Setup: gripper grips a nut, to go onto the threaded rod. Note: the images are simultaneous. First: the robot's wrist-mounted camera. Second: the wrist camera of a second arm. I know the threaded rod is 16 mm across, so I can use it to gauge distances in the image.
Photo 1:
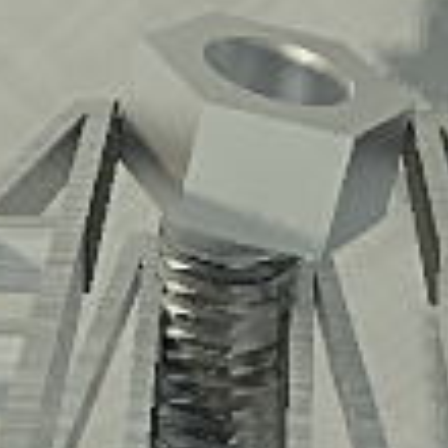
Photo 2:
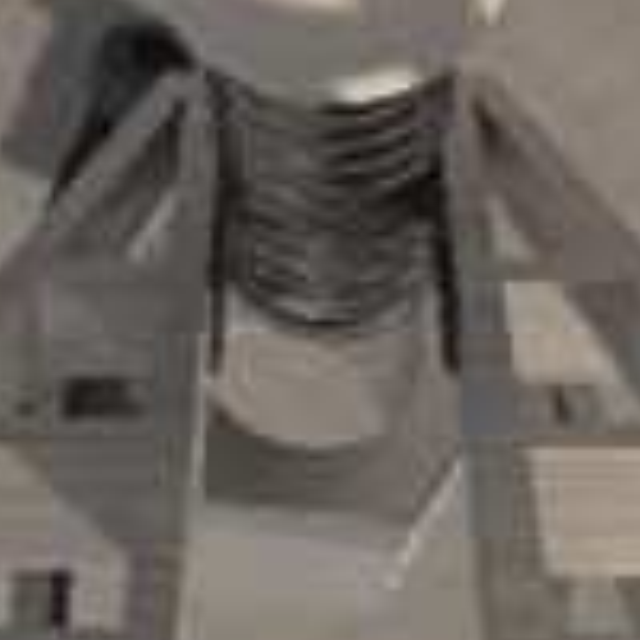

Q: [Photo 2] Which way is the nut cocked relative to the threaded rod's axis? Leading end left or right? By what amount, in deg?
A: 10.3° right

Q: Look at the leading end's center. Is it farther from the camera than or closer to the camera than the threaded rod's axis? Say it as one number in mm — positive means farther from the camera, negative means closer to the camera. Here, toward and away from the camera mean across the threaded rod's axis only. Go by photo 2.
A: -3.7

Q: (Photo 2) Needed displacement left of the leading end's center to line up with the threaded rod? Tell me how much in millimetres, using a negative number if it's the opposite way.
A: -1.5

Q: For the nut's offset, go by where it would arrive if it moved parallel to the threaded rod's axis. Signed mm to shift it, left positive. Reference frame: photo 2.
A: -1.5 mm

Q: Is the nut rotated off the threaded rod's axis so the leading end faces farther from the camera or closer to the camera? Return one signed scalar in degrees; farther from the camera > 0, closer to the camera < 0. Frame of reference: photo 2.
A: -0.3

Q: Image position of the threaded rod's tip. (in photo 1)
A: (231, 220)

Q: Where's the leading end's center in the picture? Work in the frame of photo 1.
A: (247, 187)

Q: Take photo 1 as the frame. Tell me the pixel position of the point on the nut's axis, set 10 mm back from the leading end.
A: (270, 101)

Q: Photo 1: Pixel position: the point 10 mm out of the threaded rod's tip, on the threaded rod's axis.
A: (236, 134)

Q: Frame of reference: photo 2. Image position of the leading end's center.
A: (306, 336)

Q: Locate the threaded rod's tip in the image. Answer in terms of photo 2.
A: (329, 244)

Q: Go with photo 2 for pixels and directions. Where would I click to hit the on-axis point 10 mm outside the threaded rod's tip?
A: (328, 320)

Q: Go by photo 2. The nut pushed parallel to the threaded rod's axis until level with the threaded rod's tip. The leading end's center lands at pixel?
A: (306, 292)

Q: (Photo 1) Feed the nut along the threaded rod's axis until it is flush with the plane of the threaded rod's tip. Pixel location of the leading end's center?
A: (244, 237)

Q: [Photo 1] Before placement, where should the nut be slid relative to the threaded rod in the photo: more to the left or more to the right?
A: It should be slid more to the left.
